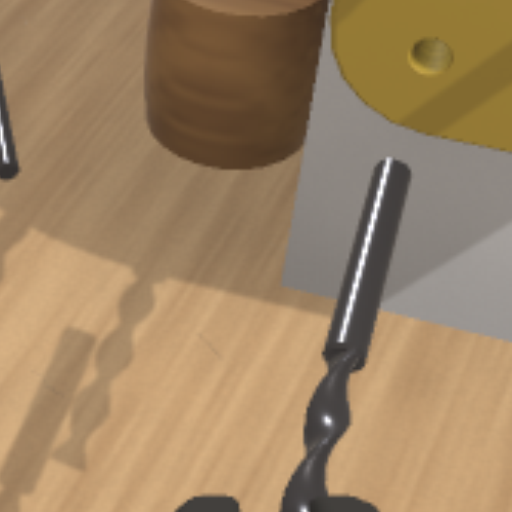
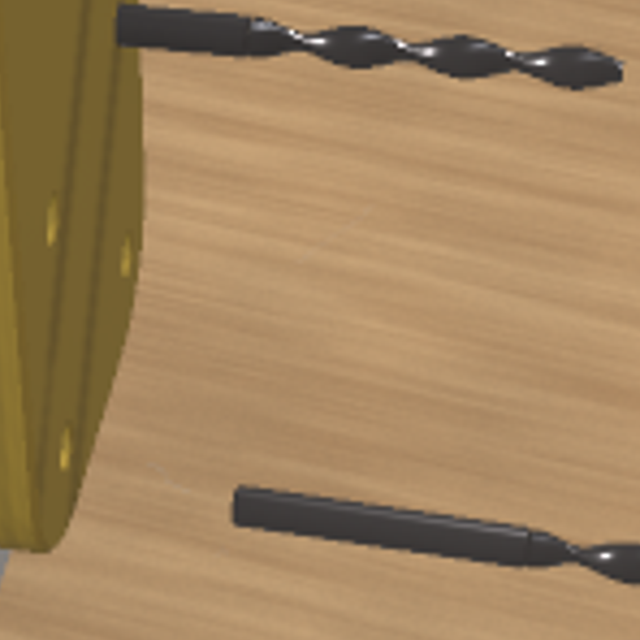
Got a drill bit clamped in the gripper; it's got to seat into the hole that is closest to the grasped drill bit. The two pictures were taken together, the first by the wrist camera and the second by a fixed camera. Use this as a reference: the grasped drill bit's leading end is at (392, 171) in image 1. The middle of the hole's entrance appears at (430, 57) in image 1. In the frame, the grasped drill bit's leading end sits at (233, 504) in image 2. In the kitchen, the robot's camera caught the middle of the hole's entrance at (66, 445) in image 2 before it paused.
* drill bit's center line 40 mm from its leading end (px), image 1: (308, 492)
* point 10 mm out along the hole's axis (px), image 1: (416, 112)
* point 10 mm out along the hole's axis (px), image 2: (179, 460)
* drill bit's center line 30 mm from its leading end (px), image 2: (580, 555)
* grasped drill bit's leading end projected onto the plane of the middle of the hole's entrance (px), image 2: (66, 483)
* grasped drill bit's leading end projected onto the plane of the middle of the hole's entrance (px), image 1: (415, 86)
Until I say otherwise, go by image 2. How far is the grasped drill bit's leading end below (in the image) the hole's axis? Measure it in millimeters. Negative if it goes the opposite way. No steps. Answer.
+3.3
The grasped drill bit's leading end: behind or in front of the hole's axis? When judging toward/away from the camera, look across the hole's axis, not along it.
behind
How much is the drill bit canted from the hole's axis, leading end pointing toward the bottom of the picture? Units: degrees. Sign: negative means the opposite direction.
-1
